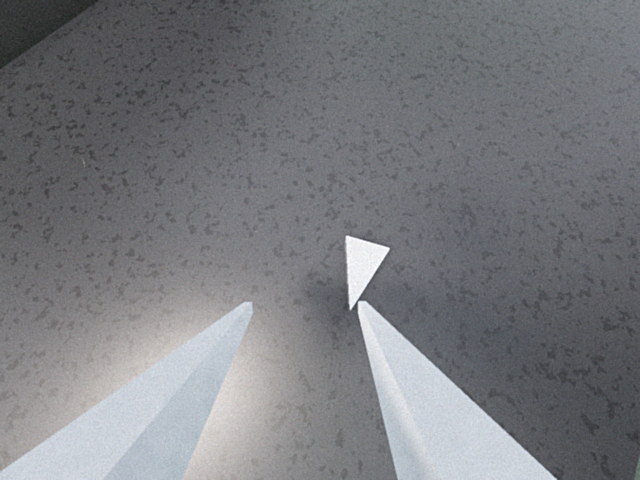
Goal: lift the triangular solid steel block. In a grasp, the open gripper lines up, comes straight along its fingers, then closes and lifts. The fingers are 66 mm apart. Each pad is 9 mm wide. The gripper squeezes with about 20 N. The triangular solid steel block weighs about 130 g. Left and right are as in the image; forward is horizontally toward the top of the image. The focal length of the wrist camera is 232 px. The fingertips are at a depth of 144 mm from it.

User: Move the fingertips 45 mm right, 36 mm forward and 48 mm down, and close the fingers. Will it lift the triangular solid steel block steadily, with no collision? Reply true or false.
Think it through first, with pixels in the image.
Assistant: Open fingertips: [323, 264] and [399, 263]
Their height above the table: 8 mm
Way in: clear.
The fingers overlap it by 11 mm from their tips.
Width at the pads: 28 mm
Once gripped, the pads press on it about 20° from head-on.
Weight: about 130 g
Center of mass: [360, 265]
The pads can hold that.
Answer: true
